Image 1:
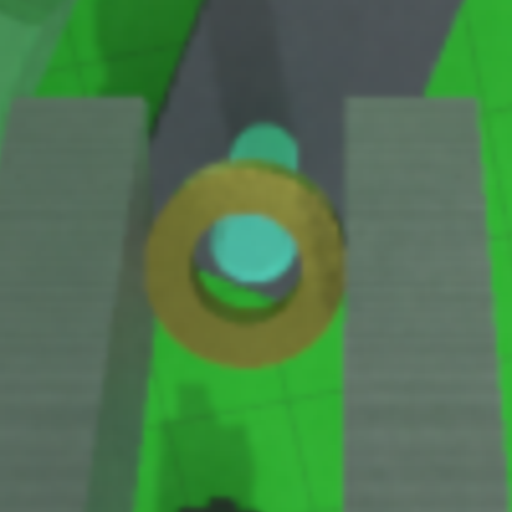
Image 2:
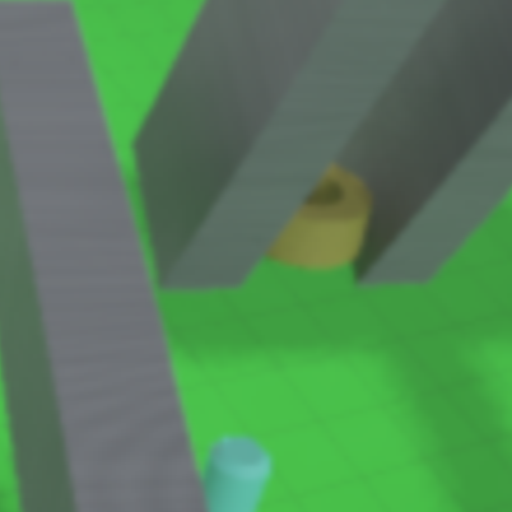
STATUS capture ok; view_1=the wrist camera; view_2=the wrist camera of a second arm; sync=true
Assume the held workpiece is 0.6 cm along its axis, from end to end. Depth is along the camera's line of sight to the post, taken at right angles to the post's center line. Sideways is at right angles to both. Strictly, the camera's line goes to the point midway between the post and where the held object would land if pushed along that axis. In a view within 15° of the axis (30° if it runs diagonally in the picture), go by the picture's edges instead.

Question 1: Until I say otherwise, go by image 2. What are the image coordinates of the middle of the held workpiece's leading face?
[295, 233]

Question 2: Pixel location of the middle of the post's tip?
[242, 451]

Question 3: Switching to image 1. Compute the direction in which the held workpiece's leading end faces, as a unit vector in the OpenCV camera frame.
[0.00, -0.18, 0.98]

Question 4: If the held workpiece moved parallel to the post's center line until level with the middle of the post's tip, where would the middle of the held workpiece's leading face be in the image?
[257, 194]

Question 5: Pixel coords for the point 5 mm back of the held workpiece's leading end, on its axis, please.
[246, 266]

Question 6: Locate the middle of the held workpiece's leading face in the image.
[249, 254]

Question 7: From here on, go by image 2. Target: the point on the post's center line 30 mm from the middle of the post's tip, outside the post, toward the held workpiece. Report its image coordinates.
[310, 242]

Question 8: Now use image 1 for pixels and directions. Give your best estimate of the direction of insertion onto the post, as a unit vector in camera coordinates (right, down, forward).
[-0.03, -0.19, 0.98]

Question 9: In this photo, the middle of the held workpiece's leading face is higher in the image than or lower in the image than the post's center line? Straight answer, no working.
Higher

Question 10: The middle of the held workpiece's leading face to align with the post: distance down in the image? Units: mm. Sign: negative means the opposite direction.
+5

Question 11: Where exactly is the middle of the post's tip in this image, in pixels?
[253, 243]

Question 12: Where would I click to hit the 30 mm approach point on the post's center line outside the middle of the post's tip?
[243, 316]

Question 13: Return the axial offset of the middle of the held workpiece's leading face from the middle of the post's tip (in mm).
28 mm

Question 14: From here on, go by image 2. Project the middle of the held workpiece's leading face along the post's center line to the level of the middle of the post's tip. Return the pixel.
[234, 427]
